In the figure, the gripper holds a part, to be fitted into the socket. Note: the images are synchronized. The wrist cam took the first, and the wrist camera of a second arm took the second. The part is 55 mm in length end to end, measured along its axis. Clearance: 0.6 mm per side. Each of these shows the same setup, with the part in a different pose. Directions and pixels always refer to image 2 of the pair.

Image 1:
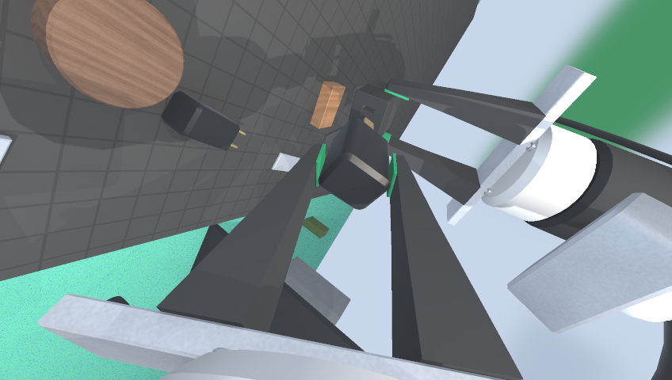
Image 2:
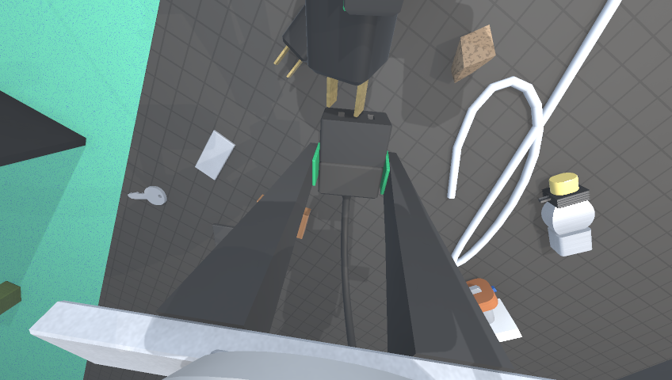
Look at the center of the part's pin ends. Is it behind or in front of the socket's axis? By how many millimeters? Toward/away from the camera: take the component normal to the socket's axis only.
0.5 mm in front
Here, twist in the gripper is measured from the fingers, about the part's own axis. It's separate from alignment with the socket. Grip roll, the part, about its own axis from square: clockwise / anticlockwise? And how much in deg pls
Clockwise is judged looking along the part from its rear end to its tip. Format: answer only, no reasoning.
32° clockwise
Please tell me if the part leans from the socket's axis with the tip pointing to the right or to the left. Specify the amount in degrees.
1° left
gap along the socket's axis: 2.4 mm

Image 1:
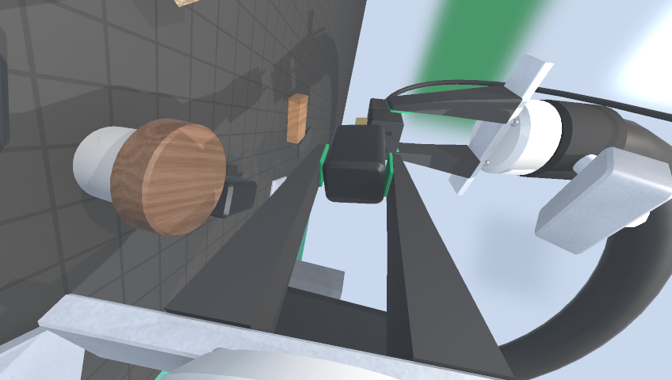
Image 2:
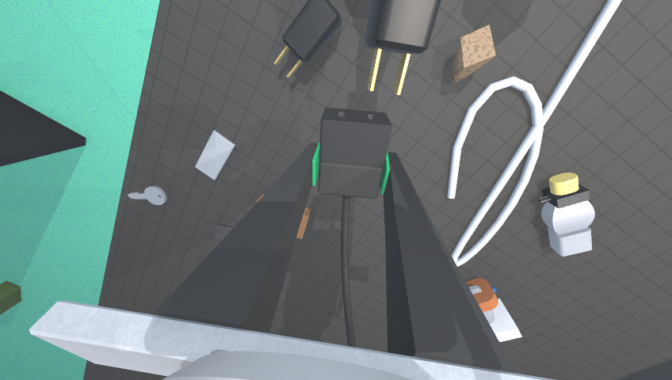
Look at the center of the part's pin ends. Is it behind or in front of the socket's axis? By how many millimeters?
16.6 mm behind
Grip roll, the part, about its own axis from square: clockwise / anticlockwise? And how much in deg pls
8° anticlockwise
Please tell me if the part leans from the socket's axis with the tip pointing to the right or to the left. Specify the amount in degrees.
3° left
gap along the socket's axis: 7.4 mm

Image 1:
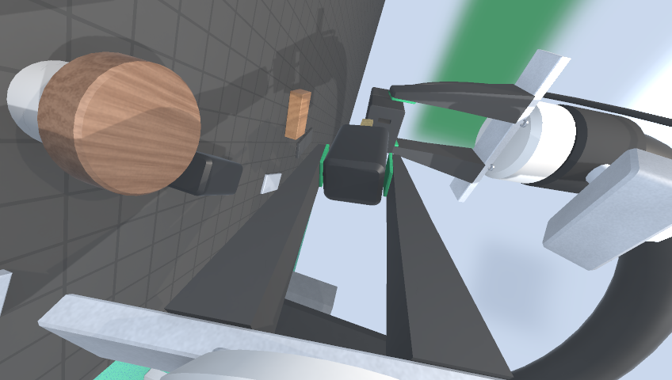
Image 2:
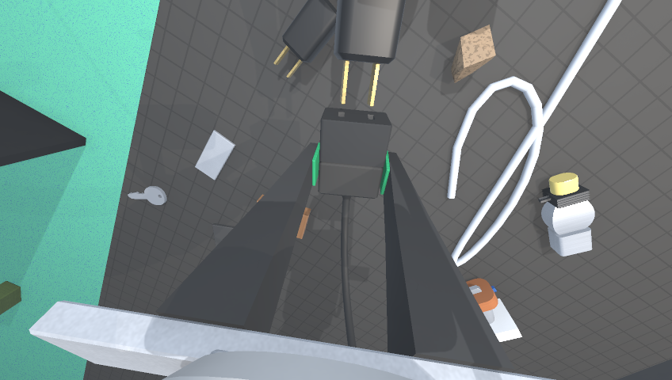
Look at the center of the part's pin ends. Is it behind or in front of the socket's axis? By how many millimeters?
8.7 mm behind
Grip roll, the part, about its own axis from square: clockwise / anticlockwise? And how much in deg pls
5° anticlockwise
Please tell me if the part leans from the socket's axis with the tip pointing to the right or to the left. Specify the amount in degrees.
0°
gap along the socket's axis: 2.6 mm

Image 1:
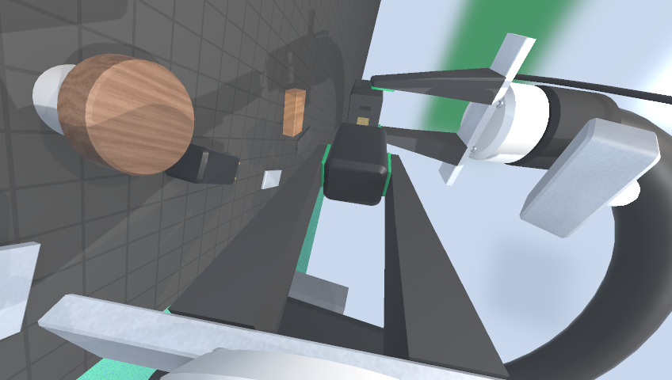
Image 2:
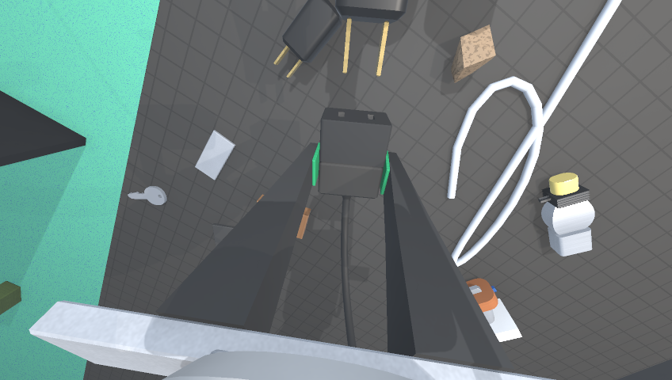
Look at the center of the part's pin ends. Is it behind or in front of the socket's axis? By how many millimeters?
0.0 mm
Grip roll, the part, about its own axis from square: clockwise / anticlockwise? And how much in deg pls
0°
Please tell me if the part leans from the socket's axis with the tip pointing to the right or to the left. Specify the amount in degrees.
0°
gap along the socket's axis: 16.0 mm
